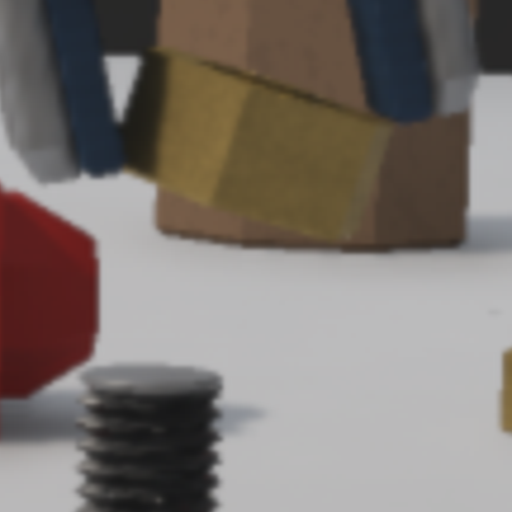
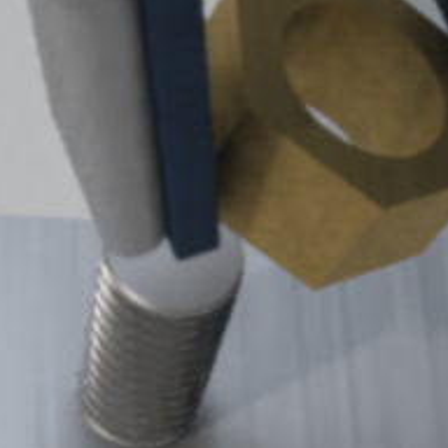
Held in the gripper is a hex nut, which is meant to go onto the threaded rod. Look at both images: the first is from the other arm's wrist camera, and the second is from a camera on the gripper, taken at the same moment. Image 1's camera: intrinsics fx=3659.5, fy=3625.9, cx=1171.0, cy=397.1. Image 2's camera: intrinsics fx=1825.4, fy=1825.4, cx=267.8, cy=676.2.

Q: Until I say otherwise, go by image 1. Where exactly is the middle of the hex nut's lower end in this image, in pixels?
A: (232, 202)
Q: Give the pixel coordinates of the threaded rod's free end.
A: (151, 373)
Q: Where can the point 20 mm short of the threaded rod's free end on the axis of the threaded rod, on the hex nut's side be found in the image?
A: (160, 13)
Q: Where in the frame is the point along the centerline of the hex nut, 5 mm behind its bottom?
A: (261, 116)
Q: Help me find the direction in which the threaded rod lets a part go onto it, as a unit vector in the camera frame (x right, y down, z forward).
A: [-0.06, 0.99, 0.13]
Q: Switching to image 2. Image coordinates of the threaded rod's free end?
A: (174, 250)
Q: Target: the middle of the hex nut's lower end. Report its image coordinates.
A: (296, 168)
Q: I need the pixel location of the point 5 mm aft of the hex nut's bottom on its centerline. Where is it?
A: (345, 103)
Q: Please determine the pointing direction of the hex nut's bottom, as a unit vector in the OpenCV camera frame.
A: [-0.45, 0.39, 0.80]
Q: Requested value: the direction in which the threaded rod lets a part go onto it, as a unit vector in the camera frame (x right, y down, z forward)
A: [-0.19, 0.35, 0.92]
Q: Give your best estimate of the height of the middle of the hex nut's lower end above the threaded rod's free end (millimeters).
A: 10.0
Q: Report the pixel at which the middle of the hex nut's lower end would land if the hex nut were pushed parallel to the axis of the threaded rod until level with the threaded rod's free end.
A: (257, 280)
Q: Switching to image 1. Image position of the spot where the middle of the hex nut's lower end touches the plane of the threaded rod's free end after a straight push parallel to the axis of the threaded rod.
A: (227, 381)
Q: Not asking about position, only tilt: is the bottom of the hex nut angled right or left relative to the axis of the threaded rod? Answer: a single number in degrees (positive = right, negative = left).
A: -16.2
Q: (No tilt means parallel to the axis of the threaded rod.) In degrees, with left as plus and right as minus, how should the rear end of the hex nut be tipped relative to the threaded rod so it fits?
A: +16.2°
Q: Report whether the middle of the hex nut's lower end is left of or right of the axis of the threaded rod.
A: Right
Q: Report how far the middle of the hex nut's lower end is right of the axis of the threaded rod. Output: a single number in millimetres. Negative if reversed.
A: 4.1
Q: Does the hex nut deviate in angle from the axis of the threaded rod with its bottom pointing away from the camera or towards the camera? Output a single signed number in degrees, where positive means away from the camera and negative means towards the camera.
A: -0.1
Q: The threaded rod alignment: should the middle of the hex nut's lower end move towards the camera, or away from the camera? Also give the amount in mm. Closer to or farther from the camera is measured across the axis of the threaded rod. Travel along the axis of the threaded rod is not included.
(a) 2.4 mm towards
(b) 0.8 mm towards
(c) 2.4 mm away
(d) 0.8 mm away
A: c
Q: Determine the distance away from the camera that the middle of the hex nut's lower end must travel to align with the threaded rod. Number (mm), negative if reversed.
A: 2.4
